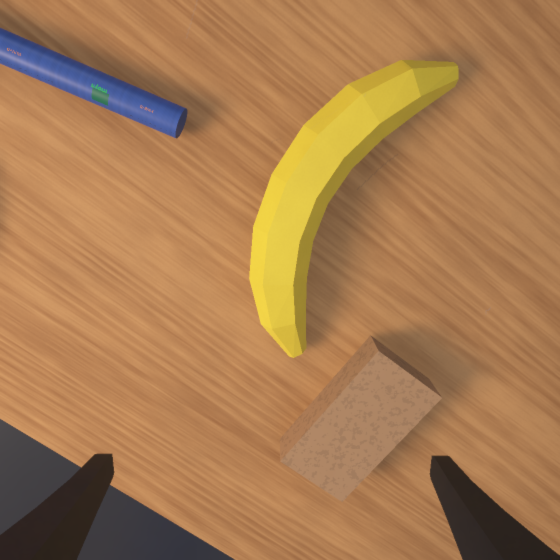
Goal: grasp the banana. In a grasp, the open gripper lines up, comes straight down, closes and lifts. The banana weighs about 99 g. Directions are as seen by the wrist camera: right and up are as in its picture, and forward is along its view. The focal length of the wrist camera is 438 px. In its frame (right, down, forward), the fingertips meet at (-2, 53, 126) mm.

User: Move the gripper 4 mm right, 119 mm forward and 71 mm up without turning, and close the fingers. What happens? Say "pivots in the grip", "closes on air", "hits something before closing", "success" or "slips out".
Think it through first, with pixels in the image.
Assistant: Open fingertips: (201, 246) and (363, 247)
Their height above the table: 7 mm
Way in: clear.
The fingers overlap it by 22 mm from their tips.
Width at the pads: 33 mm
Once gripped, the pads press on it about 5° from head-on.
Weight: about 99 g
Center of mass: (317, 198), 33 mm horizontally from the middle of where it's gripped
The pads can hold that.
Answer: success
